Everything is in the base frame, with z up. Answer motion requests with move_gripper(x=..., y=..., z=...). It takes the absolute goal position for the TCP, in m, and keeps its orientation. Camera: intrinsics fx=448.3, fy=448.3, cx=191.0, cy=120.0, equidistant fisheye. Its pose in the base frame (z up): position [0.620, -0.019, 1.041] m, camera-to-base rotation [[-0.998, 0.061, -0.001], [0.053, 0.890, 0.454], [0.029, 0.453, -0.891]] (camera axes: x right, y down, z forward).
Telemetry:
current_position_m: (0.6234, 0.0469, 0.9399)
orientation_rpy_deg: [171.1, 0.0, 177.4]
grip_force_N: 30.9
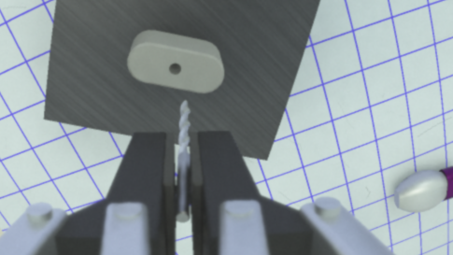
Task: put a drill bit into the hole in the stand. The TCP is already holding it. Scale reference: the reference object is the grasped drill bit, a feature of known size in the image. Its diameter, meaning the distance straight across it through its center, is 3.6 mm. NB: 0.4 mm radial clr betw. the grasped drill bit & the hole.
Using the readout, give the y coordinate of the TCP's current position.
0.0469 m
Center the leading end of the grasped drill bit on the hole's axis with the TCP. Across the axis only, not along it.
move_gripper(x=0.6263, y=0.0369, z=0.9399)
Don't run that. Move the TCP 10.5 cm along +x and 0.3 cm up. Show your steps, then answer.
Now at (0.6234, 0.0469, 0.9399)
Move by (0.1050, 0.0000, 0.0030)
x: 0.6234 + 0.1050 = 0.7284
y: 0.0469 + 0.0000 = 0.0469
z: 0.9399 + 0.0030 = 0.9429
Answer: move_gripper(x=0.7284, y=0.0469, z=0.9429)
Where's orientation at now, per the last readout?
[171.1, 0.0, 177.4]
